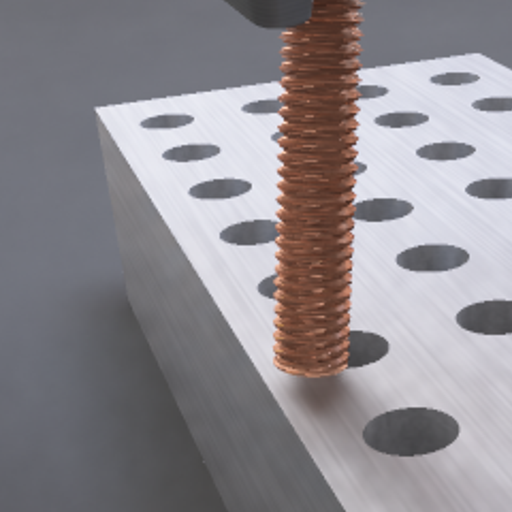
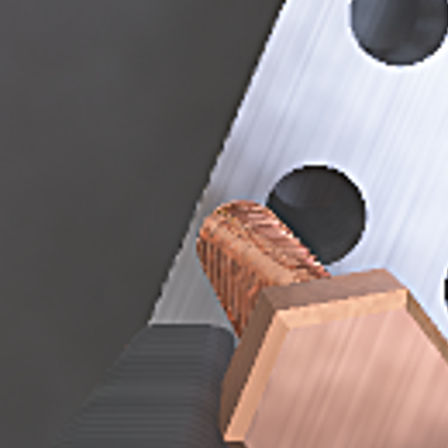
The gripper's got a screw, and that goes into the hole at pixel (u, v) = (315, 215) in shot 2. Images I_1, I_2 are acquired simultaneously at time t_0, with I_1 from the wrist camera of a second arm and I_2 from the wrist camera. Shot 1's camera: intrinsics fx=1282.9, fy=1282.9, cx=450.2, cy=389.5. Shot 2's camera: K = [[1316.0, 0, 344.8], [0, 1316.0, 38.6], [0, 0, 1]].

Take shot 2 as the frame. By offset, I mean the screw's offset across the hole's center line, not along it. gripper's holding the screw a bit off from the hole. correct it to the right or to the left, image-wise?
to the right

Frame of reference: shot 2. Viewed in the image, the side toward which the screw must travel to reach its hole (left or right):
Right

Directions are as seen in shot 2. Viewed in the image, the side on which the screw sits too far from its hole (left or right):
Left

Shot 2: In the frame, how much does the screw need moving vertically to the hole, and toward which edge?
2 mm, toward the top edge

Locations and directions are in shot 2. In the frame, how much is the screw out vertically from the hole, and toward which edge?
2 mm, toward the bottom edge

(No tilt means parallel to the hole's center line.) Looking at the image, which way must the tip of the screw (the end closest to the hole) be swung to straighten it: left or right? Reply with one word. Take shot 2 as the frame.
right

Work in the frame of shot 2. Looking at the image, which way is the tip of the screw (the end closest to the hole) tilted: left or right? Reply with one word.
left
